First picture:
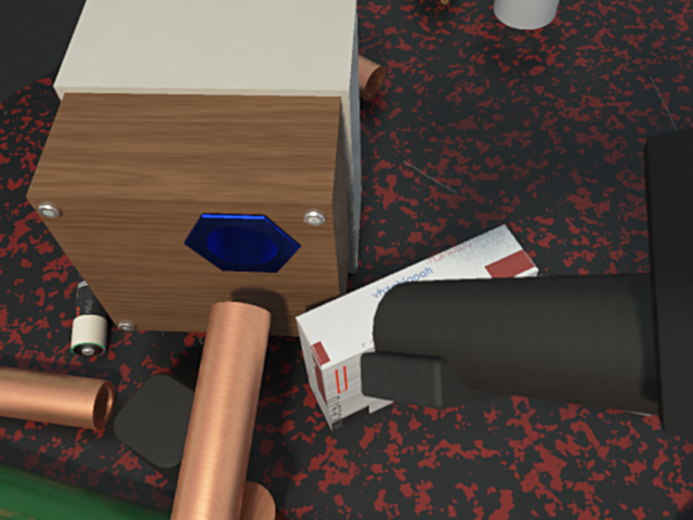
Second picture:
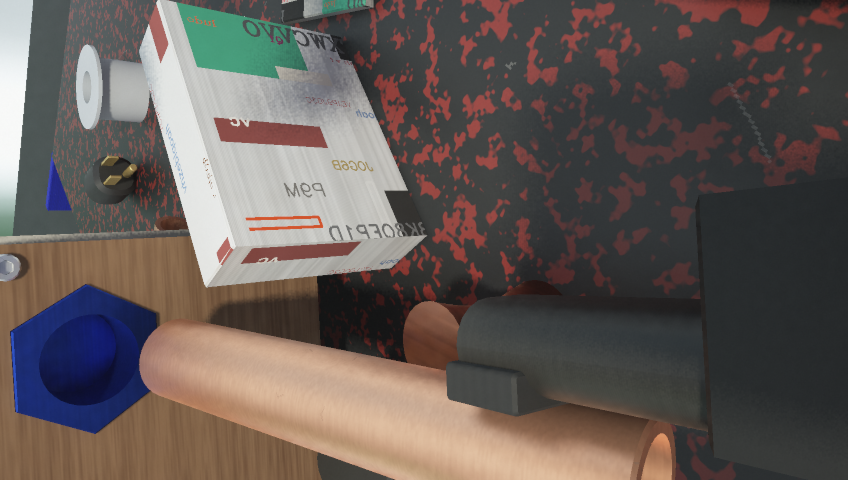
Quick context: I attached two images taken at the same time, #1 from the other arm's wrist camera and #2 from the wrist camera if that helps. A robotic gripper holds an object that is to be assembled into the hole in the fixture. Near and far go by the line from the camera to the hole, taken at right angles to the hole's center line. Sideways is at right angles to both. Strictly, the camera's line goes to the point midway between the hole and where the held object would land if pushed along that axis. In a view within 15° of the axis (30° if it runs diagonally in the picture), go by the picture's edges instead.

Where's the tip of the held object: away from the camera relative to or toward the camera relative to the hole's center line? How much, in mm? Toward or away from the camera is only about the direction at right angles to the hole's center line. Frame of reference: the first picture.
Away, 15.8 mm
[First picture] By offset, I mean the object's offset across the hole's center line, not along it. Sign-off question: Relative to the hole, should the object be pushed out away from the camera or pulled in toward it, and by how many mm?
In toward the camera, 15.8 mm
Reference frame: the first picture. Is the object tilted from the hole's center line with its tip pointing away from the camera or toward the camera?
Toward
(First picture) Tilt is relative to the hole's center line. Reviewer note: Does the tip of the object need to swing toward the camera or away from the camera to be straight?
The tip needs to swing 10.4° away from the camera.
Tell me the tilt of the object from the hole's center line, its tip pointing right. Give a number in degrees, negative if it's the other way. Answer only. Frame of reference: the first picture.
1.1
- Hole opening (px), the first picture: (241,246)
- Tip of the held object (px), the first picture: (241,311)
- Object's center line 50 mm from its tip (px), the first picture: (214,465)
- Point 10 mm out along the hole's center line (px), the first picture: (237,272)
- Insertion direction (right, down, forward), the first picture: [0.07, -0.85, 0.53]
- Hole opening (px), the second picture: (91,359)
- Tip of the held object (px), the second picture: (177,357)
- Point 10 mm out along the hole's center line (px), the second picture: (102,364)
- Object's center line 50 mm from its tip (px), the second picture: (309,393)
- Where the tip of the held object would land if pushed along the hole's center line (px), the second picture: (156,350)
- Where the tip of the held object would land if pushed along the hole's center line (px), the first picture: (247,271)
